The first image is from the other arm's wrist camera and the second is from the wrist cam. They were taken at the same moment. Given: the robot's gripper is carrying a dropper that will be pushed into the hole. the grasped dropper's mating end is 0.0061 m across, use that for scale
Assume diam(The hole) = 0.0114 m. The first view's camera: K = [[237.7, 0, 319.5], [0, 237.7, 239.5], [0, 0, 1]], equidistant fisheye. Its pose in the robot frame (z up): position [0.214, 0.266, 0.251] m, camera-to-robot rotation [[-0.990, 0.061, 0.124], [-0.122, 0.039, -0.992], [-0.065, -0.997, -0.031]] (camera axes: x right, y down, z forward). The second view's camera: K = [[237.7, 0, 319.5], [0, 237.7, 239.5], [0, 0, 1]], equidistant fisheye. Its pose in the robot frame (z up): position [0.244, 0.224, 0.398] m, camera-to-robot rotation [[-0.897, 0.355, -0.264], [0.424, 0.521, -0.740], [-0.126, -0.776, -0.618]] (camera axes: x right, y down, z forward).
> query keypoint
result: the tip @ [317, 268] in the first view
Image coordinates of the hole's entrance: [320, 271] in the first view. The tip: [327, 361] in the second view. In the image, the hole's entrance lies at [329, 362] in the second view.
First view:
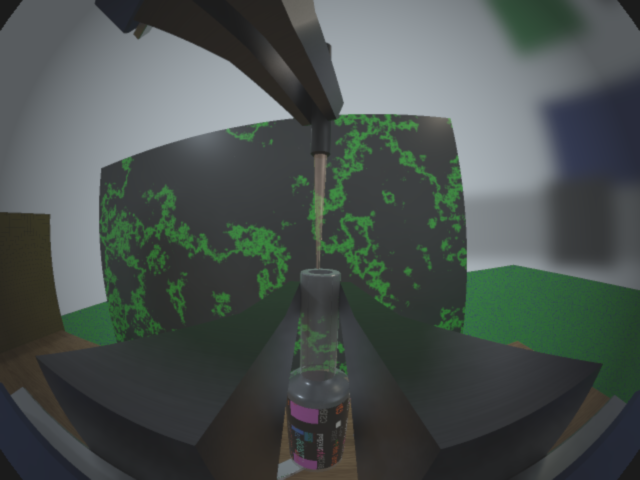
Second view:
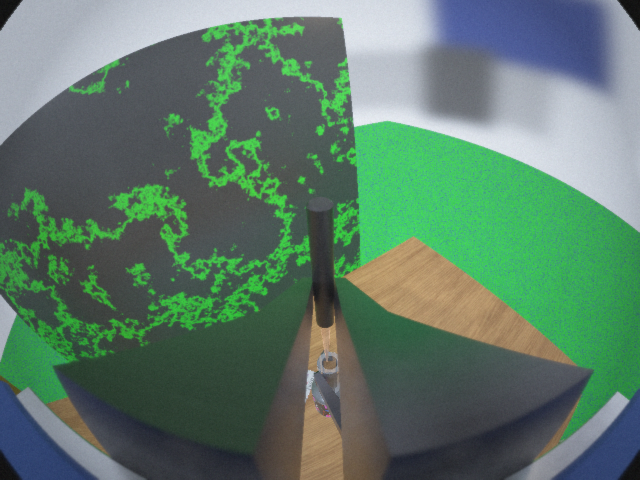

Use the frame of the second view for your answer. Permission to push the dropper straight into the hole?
Yes. It's lined up and straight, so guide it straight in.
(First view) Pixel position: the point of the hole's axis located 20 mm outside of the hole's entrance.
[321, 228]
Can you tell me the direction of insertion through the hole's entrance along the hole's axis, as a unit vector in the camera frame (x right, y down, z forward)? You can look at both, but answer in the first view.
[-0.02, 1.00, 0.05]
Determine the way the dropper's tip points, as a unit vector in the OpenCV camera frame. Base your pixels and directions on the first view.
[-0.02, 1.00, 0.05]
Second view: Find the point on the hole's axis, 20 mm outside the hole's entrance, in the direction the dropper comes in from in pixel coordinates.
[329, 350]
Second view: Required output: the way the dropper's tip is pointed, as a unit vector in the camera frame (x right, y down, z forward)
[0.04, 0.80, 0.60]
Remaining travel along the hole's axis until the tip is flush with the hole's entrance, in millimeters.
1 mm
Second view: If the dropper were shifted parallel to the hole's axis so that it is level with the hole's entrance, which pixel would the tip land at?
[327, 362]
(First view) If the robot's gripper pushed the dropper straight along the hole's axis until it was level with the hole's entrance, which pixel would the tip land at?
[317, 271]
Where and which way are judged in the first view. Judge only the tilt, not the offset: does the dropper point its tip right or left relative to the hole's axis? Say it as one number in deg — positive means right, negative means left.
-0.1
